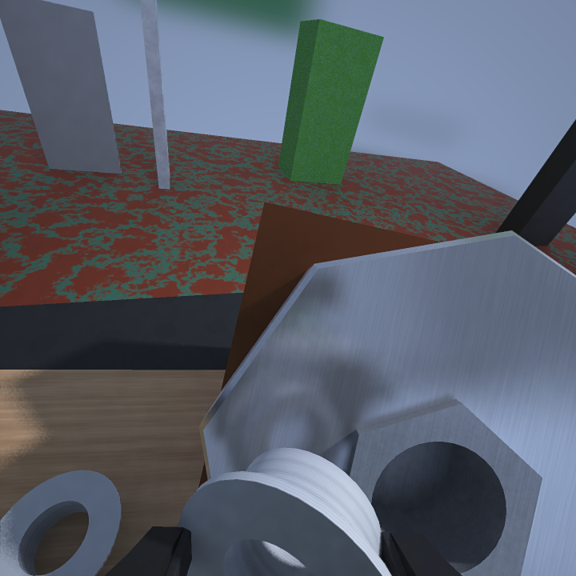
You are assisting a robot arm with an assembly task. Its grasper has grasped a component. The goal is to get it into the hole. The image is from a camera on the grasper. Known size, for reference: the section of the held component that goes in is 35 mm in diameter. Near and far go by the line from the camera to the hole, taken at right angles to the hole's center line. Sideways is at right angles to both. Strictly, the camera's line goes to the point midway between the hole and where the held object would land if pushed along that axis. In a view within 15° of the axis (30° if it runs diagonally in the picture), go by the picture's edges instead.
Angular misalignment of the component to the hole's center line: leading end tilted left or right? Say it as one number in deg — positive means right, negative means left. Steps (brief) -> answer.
Leading end at [305, 515]
10 mm back along its center line: [290, 557]
If it were straight, that would be at [309, 553]
The difference has a component of 20.0 px left
At about 4.79 px/mm, that's 20.0 / 4.79 = 4.2 mm
Its rear end leans asin(4.2 / 10) = 25° that way, so its leading end points right
Answer: 25
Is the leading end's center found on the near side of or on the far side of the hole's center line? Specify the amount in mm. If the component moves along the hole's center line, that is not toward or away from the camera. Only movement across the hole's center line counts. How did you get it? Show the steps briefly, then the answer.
Leading end at [305, 515], hole at [438, 509]
Gap along the axis ≈ 13.2 mm
Pushed straight in, it lands at [302, 479]
Its miss has a component of 78.5 px to the near side
Scale that way ≈ 3.51 px/mm
Offset = 78.5 / 3.51 = 22.4 mm
Answer: Near side, 22.4 mm
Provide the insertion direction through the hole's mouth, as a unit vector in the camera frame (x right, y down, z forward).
[0.01, 0.01, 1.00]
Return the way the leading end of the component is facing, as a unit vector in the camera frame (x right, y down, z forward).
[0.39, -0.15, 0.91]
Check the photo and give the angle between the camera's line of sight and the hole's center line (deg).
43 degrees
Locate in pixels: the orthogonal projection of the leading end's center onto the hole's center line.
[467, 551]
